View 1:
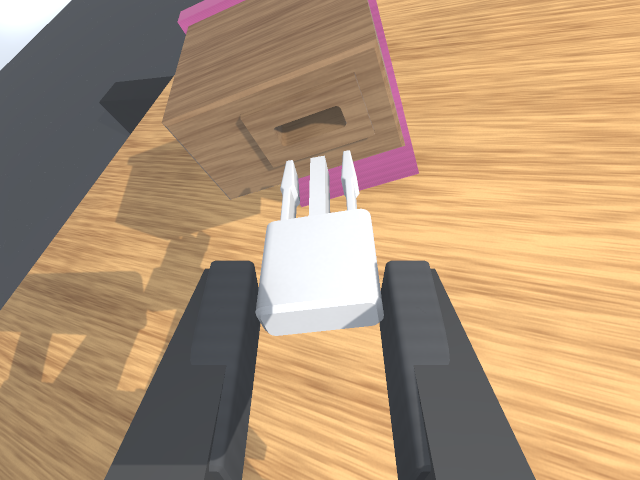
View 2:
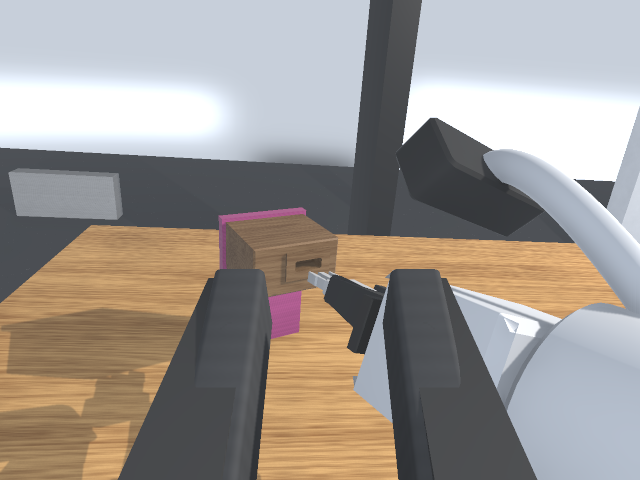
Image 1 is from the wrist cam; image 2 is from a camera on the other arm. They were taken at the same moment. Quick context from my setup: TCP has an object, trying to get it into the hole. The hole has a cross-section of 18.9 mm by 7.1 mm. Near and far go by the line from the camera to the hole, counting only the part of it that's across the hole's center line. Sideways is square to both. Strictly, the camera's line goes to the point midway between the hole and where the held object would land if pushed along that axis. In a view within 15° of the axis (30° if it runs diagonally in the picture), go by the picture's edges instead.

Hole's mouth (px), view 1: (309, 127)
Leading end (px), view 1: (320, 165)
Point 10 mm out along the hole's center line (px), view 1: (311, 153)
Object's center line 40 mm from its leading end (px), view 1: (320, 296)
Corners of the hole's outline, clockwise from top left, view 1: (271, 128), (339, 104), (347, 125), (283, 147)
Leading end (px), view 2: (319, 276)
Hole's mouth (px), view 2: (308, 264)
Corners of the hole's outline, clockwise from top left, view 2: (295, 261), (321, 257), (321, 267), (295, 272)
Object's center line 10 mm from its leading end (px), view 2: (327, 280)
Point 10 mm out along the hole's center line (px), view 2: (316, 271)
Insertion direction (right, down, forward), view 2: [-0.50, -0.36, 0.79]
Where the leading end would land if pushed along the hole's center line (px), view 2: (310, 268)
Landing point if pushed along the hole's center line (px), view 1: (317, 133)

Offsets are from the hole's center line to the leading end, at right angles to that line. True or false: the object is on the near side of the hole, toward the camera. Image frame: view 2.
False

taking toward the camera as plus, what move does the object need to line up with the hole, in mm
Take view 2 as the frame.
+2.8 mm

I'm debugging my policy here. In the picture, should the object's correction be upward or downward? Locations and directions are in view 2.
Upward

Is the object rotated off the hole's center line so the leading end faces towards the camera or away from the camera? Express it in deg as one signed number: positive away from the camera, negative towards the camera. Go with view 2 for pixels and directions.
6

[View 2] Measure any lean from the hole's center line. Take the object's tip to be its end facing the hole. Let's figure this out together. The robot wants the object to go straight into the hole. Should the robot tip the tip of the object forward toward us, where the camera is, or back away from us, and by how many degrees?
Forward toward us, 6 degrees.

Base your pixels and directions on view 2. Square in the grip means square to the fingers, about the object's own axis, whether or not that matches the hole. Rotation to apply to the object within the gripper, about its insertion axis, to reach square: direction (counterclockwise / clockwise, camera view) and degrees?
clockwise, 11°

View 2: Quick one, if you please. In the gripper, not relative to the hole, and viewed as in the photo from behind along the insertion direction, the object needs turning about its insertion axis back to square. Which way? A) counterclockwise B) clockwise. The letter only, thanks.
B

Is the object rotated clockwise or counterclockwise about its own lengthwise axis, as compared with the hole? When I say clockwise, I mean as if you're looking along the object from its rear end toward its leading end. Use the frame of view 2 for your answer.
Clockwise

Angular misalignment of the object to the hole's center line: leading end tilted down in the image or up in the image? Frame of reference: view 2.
Down

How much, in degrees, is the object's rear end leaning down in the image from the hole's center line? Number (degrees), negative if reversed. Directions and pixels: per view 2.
-7

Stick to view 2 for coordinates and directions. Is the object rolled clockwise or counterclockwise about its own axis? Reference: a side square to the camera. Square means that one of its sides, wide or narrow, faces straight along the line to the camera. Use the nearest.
Counterclockwise

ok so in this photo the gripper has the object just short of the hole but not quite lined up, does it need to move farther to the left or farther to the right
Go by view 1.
farther to the left
